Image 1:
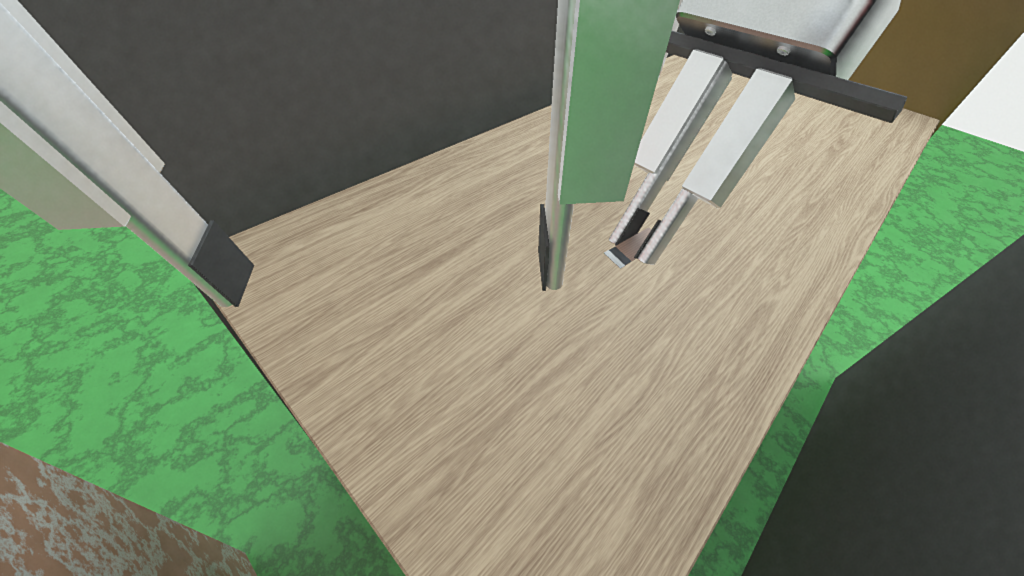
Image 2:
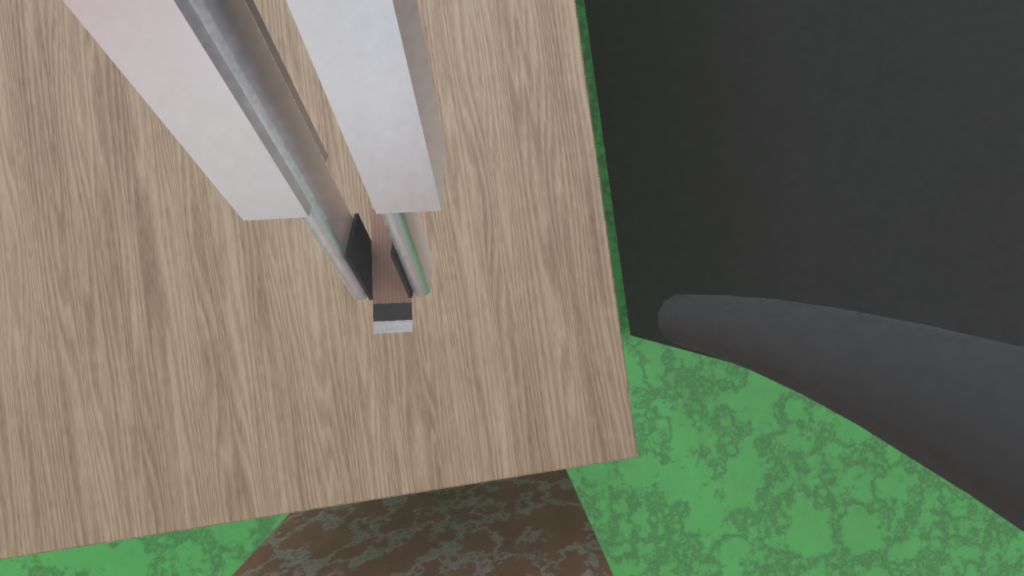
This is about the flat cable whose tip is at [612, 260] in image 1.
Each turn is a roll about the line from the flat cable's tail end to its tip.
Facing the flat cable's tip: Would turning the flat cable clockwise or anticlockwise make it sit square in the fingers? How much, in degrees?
11° anticlockwise
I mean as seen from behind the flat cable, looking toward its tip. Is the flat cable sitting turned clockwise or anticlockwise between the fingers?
Anticlockwise
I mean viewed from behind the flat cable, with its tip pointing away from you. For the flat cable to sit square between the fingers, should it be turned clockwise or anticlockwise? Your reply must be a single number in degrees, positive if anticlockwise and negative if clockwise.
-11
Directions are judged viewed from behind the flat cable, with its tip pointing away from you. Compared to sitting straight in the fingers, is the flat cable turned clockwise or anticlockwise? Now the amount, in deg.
11° anticlockwise
